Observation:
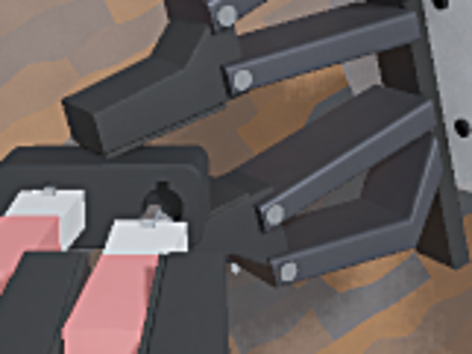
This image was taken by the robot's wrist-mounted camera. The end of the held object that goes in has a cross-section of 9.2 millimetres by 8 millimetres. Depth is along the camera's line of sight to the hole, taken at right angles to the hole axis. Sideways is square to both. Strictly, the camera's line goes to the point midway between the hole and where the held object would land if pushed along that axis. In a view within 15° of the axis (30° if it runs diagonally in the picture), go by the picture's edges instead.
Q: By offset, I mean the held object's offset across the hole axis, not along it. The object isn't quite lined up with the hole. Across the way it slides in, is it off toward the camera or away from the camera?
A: toward
